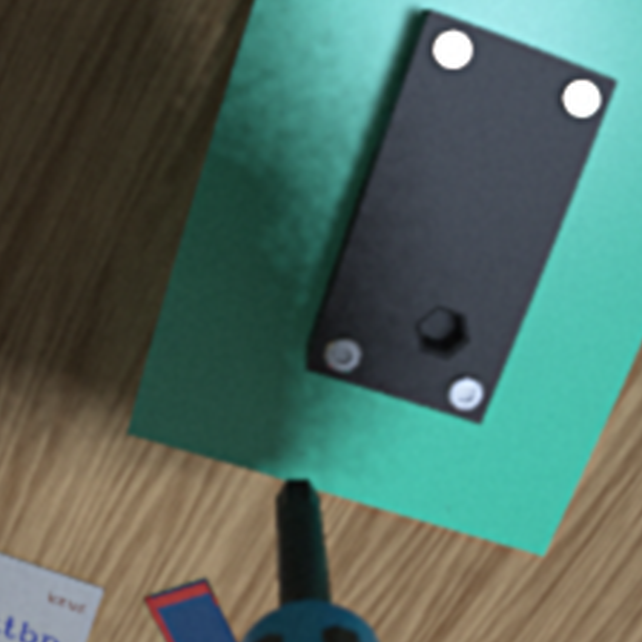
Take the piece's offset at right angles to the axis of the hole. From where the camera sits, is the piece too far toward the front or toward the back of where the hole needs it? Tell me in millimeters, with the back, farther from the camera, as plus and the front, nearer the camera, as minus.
+22 mm

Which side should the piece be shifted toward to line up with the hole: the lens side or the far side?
the lens side

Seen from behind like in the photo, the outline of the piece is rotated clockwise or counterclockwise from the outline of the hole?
counterclockwise

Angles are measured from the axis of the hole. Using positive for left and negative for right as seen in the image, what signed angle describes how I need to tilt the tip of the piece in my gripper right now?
-2°

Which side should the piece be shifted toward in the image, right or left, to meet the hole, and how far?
Right, 30 mm

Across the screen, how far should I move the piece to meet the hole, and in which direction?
30 mm to the right

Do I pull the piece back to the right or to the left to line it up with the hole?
right
